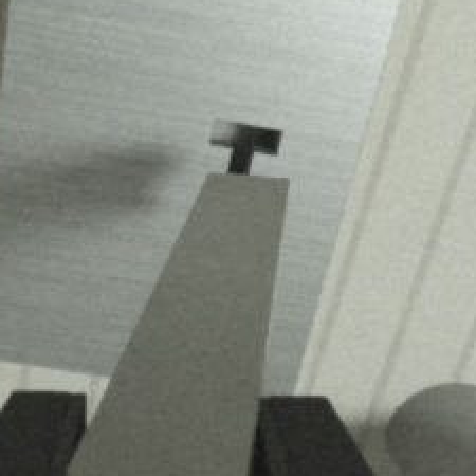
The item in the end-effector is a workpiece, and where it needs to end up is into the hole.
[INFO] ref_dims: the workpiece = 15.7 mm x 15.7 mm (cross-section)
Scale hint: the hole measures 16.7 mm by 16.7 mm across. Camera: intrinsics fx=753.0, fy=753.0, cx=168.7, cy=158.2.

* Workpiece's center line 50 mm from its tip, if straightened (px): (279, 359)
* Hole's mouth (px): (241, 157)
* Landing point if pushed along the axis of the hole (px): (235, 154)

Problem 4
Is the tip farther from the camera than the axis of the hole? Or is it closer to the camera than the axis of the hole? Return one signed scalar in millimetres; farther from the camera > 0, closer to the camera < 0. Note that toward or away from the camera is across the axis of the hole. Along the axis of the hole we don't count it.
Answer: -1

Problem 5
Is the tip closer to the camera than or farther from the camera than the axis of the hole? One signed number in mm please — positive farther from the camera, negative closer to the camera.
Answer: -1
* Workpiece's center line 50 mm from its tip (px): (211, 342)

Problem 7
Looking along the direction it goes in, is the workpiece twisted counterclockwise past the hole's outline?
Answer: Yes.

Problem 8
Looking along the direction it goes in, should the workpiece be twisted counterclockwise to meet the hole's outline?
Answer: No.
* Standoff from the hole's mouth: 34 mm
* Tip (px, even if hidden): (247, 211)

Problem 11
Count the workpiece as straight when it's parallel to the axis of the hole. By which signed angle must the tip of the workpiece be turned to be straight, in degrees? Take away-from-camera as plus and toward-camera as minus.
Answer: -5°

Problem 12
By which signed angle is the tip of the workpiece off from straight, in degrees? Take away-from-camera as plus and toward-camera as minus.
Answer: +5°

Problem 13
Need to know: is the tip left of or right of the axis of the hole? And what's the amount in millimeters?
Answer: Left, 1 mm

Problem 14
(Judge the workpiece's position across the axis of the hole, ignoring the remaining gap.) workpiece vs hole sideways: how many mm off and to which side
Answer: 1 mm, left

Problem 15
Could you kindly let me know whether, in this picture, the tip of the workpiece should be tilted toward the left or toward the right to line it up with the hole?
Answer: The tip should be tilted toward the left.
